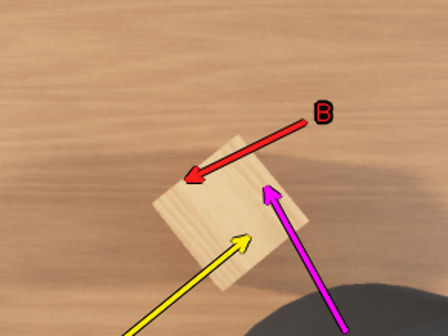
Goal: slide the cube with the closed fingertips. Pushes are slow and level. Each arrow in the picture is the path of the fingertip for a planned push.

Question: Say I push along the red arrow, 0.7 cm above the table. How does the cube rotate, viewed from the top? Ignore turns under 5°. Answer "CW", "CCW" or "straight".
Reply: CCW
